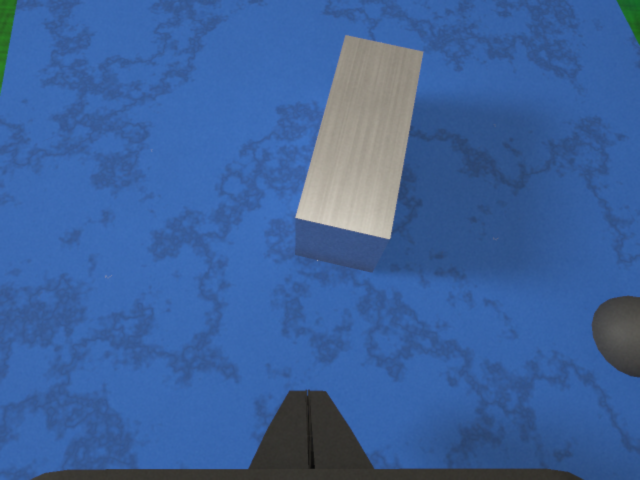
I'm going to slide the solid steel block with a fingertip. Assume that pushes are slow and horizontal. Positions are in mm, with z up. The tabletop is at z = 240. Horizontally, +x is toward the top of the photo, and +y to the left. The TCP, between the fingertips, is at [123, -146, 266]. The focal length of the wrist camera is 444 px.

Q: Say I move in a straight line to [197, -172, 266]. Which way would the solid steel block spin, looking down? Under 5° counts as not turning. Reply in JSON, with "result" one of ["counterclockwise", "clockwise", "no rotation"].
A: {"result": "counterclockwise"}

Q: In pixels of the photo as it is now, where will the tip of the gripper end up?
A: [376, 211]

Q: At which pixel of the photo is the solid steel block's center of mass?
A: [358, 153]

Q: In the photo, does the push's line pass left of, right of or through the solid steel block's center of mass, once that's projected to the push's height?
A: Right of it

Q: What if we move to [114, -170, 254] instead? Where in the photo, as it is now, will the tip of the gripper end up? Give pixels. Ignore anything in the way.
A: [375, 443]

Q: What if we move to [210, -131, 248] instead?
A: [271, 198]

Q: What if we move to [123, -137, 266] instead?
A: [275, 414]

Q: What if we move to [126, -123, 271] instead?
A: [231, 404]
